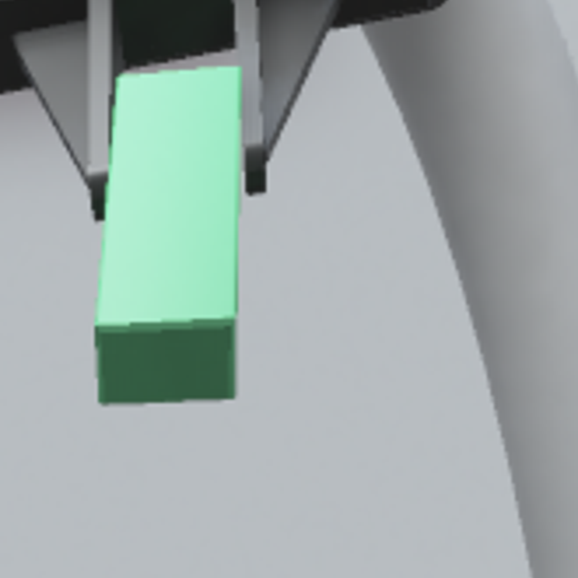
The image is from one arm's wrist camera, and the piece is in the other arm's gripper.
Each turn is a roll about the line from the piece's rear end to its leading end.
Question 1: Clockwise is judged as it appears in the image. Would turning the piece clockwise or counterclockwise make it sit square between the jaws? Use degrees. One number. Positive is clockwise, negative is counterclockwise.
-5

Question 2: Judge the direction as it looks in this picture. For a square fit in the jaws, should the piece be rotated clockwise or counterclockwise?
counterclockwise

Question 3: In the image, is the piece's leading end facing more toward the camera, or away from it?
toward
